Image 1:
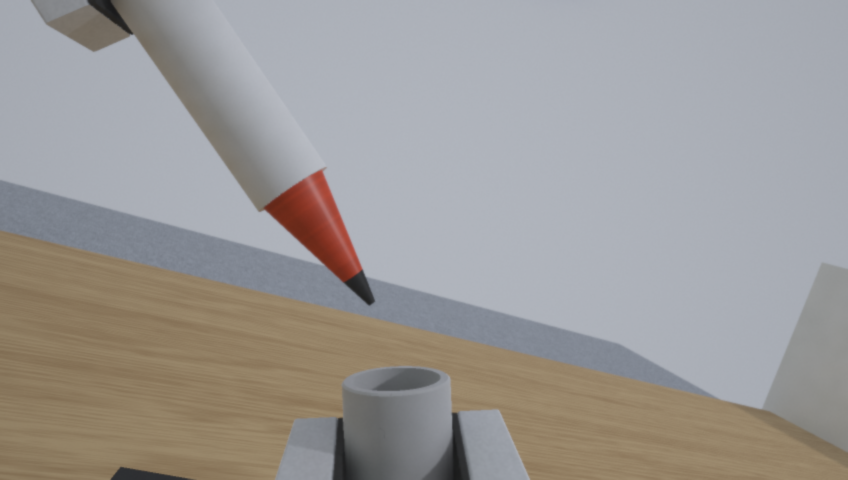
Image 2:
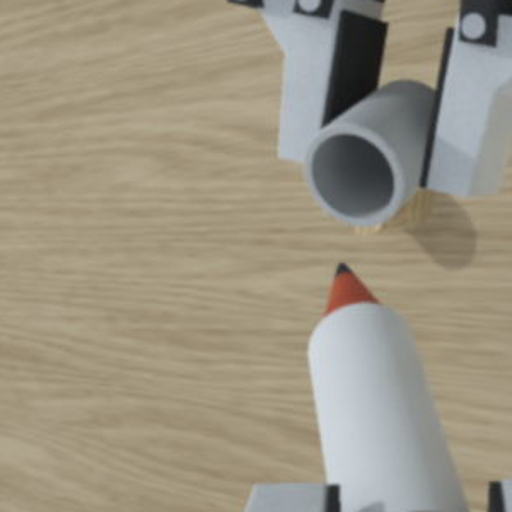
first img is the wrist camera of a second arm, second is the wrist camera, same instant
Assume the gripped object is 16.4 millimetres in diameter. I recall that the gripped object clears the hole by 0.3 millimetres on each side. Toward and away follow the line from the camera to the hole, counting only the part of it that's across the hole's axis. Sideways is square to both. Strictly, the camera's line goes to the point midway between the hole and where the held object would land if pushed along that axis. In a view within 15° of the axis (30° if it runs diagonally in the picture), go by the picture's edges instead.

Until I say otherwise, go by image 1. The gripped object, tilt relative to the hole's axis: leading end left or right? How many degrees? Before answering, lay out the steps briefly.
Leading end at (372, 303)
50 mm back along its center line: (230, 98)
If it were straight, that would be at (362, 58)
The difference has a component of 133.1 px left
At about 5.03 px/mm, that's 133.1 / 5.03 = 26.5 mm
Its rear end leans asin(26.5 / 50) = 32° that way, so its leading end points right
Answer: 32° right

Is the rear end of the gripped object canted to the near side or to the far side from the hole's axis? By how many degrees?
2° to the near side

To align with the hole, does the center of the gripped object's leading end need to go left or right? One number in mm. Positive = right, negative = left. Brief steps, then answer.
Leading end at (372, 303), hole at (396, 378)
Gap along the axis ≈ 12.9 mm
Pushed straight in, it lands at (374, 365)
Its miss has a component of 21.1 px left
Scale that way ≈ 5.05 px/mm
Offset = 21.1 / 5.05 = 4.2 mm
Answer: 4.2

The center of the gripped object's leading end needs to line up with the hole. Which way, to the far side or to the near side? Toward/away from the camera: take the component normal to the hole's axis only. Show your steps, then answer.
Image 1: leading end at (372, 303), hole at (396, 378)
Image 2: leading end at (341, 266), hole at (352, 176)
Let g be the gap along the axis, d the offset away from image 1's camera, and s the offset to the right in image 1
s ≈ -4.2 mm
In image 1 it looks 15.4 mm out along the axis: 0.97 g + 0.25 d = 15.4
In image 2 it looks 10.9 mm across the axis (down is positive): 0.69 d - 0.73 s = 10.9
Solving: g = 13.0 mm, d = 11.4 mm
Answer: Near side
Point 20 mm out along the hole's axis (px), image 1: (392, 273)
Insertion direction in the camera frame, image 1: [0.04, 1.00, 0.04]
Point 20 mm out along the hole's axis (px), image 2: (301, 219)
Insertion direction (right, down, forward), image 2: [0.33, -0.40, 0.86]
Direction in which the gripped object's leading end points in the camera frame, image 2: [-0.22, -0.42, 0.88]
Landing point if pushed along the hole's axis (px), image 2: (372, 236)
